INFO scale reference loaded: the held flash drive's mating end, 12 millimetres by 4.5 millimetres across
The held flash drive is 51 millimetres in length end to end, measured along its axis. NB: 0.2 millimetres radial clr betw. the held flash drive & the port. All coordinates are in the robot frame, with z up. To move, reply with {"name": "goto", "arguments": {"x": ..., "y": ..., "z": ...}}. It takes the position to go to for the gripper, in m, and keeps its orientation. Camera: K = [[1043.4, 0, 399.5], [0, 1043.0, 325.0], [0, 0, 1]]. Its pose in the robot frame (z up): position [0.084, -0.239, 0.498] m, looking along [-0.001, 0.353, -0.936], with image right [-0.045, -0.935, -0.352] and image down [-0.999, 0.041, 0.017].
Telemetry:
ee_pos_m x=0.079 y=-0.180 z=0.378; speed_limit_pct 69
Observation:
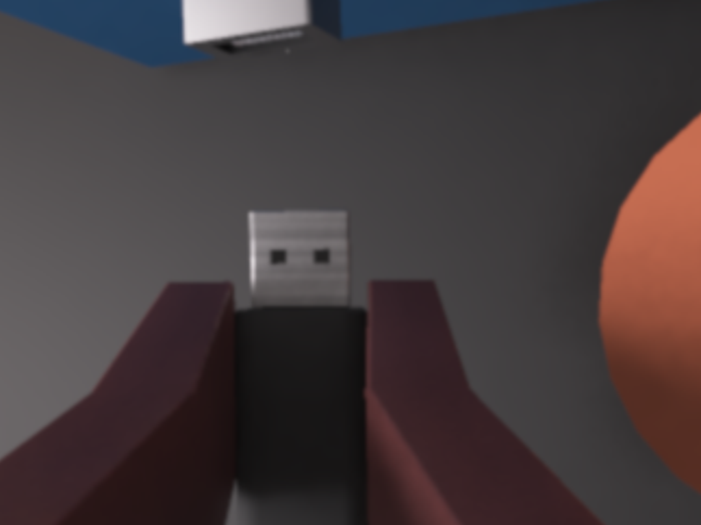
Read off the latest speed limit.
69%
